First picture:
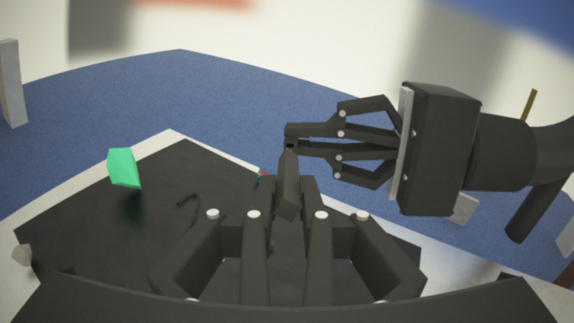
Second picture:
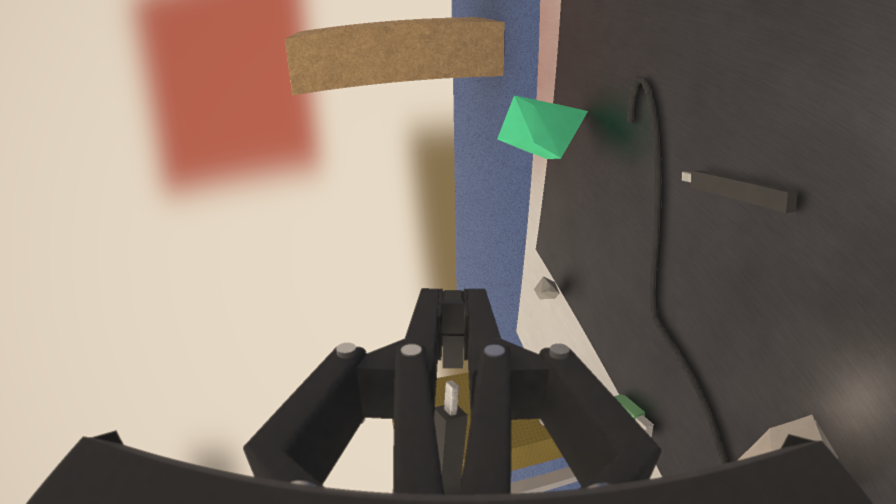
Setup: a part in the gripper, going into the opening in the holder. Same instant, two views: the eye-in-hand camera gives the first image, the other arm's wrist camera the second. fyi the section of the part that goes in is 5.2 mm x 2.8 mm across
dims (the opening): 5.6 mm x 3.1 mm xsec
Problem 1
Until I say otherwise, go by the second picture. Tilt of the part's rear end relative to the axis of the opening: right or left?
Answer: Left
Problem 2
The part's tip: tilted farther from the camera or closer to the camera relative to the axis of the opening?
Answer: Farther
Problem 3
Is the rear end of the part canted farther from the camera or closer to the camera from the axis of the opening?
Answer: Closer
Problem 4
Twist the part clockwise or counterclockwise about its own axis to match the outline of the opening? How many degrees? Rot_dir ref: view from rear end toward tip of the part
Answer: Counterclockwise, 30°
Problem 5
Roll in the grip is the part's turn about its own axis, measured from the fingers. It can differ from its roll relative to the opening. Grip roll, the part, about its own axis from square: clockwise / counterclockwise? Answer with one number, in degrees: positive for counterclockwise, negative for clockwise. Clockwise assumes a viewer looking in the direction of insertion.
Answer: -30
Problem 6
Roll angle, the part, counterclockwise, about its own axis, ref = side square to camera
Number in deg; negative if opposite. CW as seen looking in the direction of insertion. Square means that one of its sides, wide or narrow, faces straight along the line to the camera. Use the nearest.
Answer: -32
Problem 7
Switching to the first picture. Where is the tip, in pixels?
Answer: (288, 150)
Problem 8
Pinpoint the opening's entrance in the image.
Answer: (289, 145)
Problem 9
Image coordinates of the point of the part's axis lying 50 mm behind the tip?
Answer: (287, 182)
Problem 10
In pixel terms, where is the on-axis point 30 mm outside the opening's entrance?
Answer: (284, 163)
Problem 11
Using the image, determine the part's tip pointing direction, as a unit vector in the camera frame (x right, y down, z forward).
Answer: [0.01, -0.37, 0.93]
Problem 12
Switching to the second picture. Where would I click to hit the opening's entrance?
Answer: (452, 360)
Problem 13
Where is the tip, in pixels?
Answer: (452, 384)
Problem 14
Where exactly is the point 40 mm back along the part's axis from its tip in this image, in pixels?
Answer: (445, 471)
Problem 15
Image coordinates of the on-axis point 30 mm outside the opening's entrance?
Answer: (452, 428)
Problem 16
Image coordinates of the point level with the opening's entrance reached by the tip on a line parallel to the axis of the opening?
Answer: (452, 360)
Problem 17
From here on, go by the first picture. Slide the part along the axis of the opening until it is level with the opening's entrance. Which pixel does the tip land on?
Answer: (289, 145)
